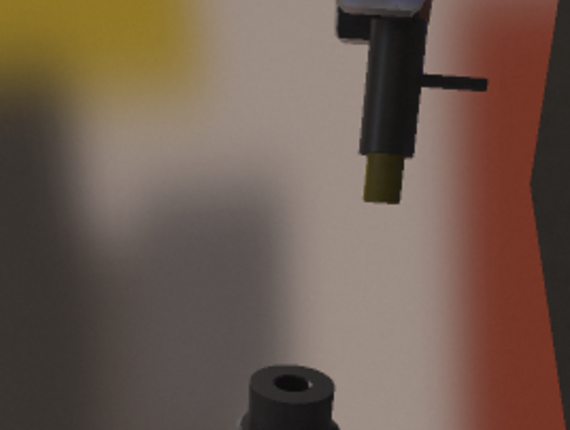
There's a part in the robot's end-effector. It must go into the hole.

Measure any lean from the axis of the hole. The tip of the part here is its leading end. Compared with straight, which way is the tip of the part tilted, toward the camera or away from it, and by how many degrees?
Toward the camera, 16°

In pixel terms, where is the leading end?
[381, 202]

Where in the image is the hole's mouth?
[292, 383]

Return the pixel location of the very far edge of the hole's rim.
[293, 375]

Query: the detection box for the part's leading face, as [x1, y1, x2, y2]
[362, 201, 399, 204]

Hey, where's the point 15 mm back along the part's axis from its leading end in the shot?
[394, 71]

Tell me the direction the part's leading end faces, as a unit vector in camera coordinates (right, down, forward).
[-0.08, 0.98, 0.18]

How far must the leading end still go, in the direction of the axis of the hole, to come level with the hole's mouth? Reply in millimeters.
25.0 mm

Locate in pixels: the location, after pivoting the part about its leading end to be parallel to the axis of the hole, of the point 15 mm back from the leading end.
[397, 70]
